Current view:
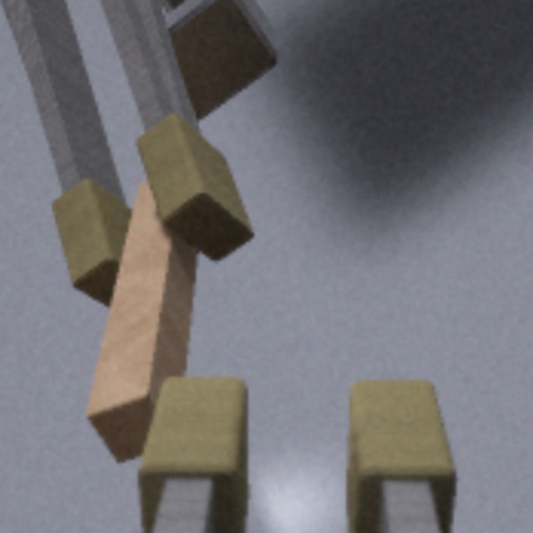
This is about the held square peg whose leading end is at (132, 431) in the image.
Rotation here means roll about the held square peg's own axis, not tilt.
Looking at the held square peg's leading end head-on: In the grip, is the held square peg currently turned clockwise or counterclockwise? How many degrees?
14° clockwise
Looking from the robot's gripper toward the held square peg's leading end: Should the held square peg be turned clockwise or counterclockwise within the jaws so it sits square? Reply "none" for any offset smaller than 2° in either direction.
clockwise
